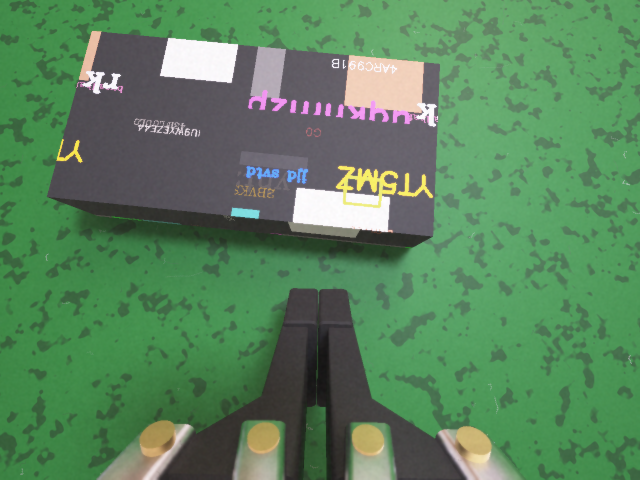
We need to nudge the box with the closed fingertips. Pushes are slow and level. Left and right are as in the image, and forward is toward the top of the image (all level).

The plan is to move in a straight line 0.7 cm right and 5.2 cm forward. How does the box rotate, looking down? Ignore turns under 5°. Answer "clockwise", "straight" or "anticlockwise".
anticlockwise

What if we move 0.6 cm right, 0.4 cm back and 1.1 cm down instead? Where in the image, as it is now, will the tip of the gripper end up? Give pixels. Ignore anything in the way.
[335, 335]

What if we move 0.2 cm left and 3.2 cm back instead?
[310, 442]

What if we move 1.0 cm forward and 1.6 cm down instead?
[318, 294]

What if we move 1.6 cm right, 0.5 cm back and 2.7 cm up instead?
[390, 360]
